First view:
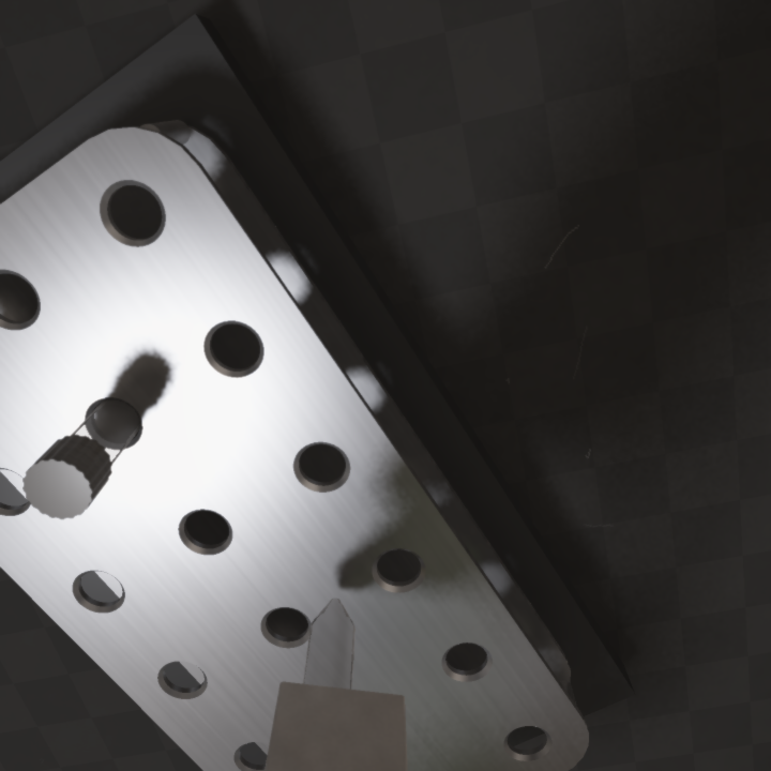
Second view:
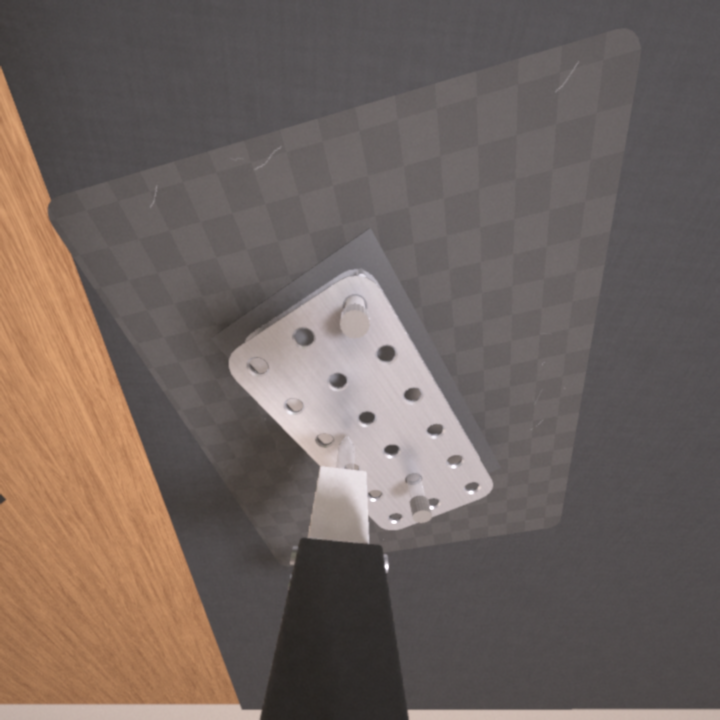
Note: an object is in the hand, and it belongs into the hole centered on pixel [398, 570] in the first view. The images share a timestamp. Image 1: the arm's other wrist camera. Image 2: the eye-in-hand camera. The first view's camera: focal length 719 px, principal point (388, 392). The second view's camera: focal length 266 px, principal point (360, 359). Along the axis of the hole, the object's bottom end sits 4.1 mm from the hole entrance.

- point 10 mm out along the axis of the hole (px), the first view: (398, 598)
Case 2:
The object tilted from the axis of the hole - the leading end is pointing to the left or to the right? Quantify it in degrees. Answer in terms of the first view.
left, 1°
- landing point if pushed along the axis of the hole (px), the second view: (347, 433)
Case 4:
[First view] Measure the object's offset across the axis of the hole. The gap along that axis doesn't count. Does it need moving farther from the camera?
No.
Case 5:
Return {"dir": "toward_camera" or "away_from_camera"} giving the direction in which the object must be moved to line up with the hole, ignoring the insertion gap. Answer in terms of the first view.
{"dir": "toward_camera"}
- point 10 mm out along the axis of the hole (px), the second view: (323, 452)
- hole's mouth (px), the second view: (324, 440)
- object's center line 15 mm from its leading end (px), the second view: (345, 455)
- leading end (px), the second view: (346, 437)
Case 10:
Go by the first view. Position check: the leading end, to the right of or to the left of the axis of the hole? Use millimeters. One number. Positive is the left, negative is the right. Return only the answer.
+14.4
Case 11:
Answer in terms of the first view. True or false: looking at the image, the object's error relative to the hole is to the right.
False
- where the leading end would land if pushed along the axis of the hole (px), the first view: (336, 590)
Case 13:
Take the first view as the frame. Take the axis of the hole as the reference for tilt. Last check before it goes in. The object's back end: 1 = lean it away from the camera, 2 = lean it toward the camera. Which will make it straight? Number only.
2
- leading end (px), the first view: (335, 602)
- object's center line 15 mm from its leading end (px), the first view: (330, 649)
